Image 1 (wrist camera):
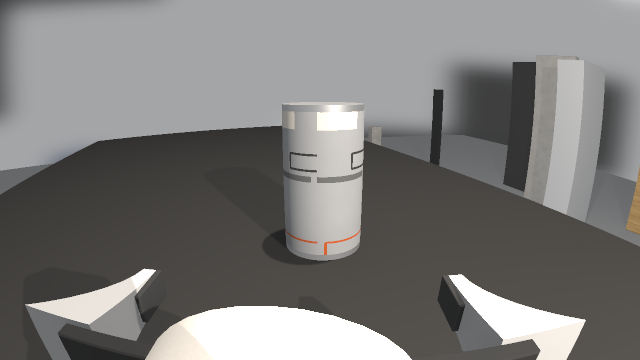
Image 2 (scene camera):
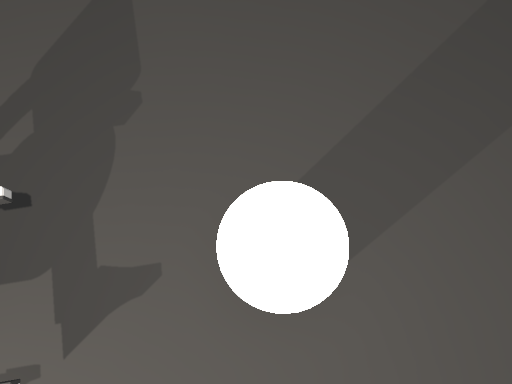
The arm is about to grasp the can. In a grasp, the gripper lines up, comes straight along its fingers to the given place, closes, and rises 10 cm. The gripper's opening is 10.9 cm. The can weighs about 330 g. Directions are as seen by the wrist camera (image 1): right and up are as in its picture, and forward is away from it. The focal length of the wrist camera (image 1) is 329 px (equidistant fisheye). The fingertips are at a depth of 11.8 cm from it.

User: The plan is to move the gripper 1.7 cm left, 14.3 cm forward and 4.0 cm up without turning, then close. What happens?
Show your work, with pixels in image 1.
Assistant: Open fingertips: (223, 181) and (357, 181)
Their height above the table: 6.1 cm
Way in: a finger hits the can at (358, 175).
Answer: A finger hits the can on the way in.

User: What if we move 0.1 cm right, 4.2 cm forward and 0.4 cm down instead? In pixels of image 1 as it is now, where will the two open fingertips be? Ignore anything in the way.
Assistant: (202, 266) and (412, 269)

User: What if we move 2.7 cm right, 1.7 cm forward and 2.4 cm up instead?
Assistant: (234, 221) and (483, 220)

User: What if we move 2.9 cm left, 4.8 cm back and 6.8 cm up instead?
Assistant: (25, 94) and (398, 62)

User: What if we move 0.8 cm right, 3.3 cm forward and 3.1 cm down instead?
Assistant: (213, 321) and (427, 323)

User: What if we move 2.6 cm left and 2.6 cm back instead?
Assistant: (77, 292) and (386, 319)

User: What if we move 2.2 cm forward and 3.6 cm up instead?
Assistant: (181, 190) and (425, 192)

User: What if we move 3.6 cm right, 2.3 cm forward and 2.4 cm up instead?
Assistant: (259, 218) and (494, 216)

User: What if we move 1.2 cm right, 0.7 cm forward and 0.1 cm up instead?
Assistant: (196, 277) and (458, 277)
